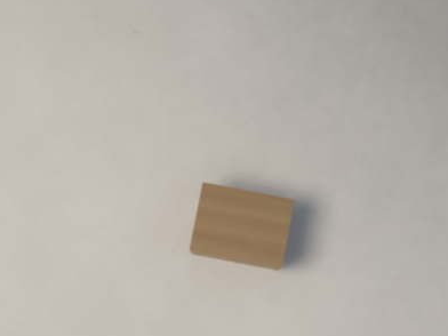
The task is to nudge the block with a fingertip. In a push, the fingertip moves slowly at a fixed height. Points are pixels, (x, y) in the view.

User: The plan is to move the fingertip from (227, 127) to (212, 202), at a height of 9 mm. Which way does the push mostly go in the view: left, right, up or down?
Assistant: down

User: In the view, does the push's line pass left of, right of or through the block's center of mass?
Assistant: Left of it

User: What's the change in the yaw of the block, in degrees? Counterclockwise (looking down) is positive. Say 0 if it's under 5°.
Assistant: 33
